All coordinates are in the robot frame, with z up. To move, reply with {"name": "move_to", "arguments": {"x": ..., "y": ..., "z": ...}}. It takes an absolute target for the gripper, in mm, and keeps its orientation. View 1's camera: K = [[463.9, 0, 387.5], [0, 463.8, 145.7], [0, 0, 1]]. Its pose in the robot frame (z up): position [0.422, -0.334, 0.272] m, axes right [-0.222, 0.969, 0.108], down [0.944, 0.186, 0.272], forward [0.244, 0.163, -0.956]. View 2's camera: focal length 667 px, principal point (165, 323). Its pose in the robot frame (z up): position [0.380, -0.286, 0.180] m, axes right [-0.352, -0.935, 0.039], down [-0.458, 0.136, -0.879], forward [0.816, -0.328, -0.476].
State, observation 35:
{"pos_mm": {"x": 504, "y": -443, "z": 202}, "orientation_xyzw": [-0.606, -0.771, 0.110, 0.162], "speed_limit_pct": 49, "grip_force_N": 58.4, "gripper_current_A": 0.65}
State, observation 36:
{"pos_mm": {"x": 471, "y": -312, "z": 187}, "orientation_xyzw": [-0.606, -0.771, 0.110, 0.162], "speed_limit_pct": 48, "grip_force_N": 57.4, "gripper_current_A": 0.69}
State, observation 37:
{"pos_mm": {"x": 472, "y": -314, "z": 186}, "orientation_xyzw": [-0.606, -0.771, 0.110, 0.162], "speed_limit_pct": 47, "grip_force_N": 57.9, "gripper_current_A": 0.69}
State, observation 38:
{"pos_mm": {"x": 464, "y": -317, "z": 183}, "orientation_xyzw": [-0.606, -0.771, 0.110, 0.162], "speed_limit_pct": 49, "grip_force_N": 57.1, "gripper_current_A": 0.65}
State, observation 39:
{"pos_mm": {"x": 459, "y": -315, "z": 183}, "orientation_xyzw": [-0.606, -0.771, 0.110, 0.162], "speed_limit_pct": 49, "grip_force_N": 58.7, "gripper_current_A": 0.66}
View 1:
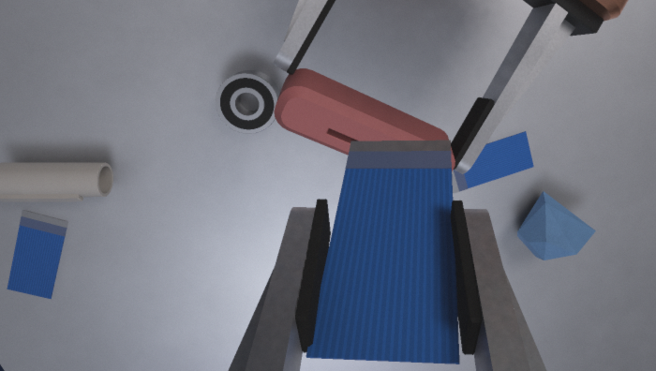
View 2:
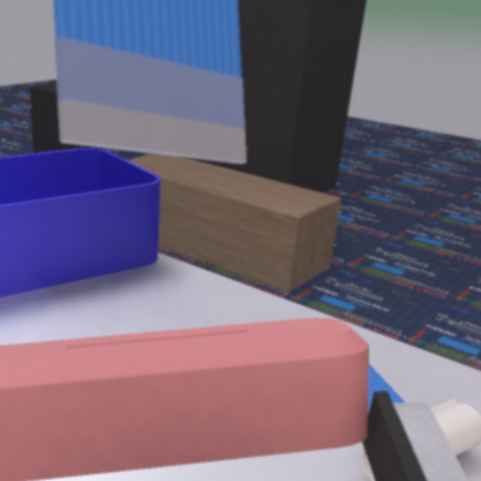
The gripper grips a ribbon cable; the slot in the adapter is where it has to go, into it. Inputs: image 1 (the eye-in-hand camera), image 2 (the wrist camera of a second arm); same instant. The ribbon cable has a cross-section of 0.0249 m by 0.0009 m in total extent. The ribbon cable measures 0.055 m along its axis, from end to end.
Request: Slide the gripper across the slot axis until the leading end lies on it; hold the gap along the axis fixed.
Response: {"name": "move_to", "arguments": {"x": 477, "y": -320, "z": 177}}

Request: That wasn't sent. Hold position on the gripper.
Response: {"name": "move_to", "arguments": {"x": 459, "y": -315, "z": 183}}
